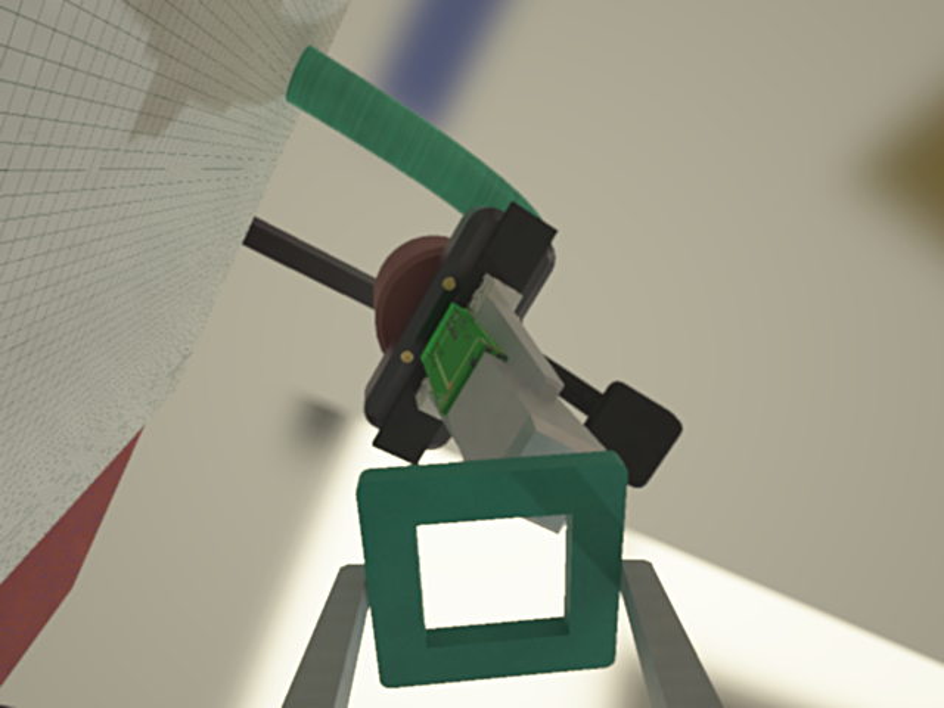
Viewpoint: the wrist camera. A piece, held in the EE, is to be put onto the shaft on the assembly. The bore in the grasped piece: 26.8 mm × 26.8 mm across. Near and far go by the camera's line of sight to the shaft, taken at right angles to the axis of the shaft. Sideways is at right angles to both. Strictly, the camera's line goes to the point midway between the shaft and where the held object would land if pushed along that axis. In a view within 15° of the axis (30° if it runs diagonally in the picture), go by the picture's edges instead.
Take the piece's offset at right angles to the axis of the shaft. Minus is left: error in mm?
-17 mm
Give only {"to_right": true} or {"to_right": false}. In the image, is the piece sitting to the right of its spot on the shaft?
{"to_right": false}
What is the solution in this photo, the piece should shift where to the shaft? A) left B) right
B
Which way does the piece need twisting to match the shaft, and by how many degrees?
Clockwise, 34°
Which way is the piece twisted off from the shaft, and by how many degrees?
Counterclockwise, 34°
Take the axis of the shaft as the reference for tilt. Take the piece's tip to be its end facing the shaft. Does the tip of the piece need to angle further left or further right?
Further left
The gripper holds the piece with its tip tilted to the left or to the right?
The tip is tilted to the right.
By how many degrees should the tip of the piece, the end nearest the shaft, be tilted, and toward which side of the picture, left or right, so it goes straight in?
6° to the left
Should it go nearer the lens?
Yes
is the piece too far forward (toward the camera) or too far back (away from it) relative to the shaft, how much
too far back, 3 mm
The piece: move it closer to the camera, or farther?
Closer
